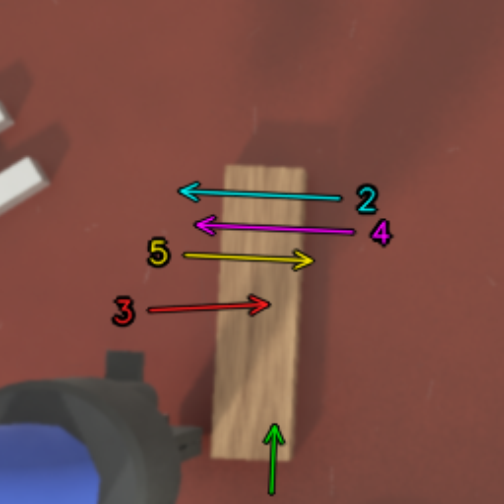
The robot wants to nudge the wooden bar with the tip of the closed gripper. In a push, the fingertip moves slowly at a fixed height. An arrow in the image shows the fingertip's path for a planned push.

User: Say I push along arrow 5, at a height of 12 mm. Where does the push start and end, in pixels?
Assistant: From [185, 255] to [311, 260]

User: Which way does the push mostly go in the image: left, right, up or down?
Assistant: right

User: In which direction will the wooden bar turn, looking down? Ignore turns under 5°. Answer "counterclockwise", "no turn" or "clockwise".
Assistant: clockwise
